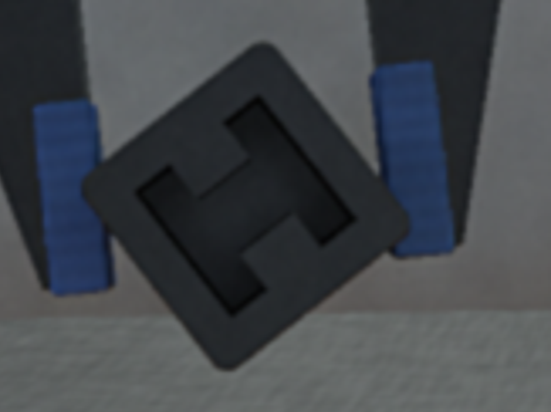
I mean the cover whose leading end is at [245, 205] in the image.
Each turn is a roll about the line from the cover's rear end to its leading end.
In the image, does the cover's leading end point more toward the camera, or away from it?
Toward
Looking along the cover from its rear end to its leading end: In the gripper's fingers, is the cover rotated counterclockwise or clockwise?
Clockwise
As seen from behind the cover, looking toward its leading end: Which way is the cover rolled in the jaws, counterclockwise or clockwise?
Clockwise
